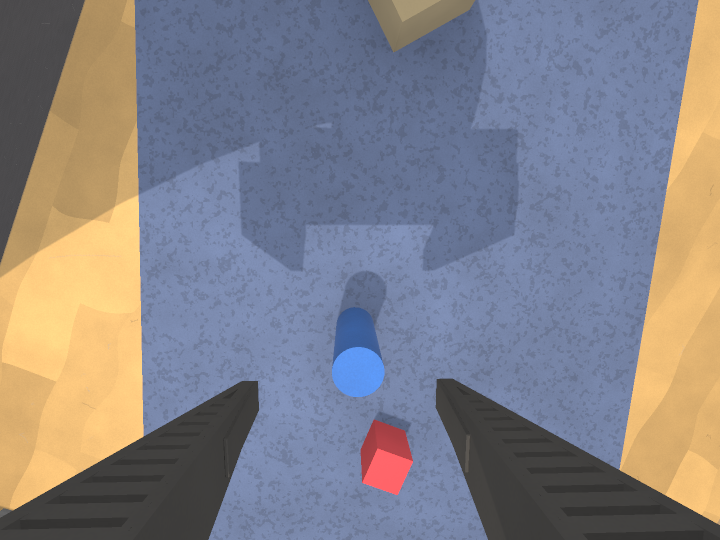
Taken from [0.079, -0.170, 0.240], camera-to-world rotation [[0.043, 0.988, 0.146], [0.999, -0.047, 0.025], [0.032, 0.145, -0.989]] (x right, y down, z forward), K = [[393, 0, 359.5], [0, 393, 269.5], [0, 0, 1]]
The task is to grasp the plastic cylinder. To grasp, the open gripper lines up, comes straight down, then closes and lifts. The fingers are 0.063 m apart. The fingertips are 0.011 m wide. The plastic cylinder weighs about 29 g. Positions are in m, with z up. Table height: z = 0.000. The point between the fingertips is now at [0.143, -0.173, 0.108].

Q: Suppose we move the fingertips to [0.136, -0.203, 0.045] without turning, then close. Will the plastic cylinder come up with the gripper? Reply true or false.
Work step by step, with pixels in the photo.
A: Open fingertips: [226, 329] and [350, 327]
Their height above the table: 0.045 m
Way in: a finger hits the plastic cylinder at [353, 347].
Answer: false

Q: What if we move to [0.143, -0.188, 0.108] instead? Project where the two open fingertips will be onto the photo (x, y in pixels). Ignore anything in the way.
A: [215, 397] and [394, 395]

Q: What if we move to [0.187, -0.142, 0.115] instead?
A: [352, 517] and [527, 513]

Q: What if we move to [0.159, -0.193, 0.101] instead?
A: [213, 430] and [381, 427]

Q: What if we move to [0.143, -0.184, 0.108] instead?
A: [229, 397] and [407, 394]

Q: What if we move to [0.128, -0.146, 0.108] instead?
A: [333, 352] and [511, 350]

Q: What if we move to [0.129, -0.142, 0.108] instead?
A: [345, 352] and [523, 351]

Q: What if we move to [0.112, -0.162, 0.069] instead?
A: [297, 287] and [439, 286]

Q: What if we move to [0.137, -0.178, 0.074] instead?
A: [265, 346] and [408, 345]
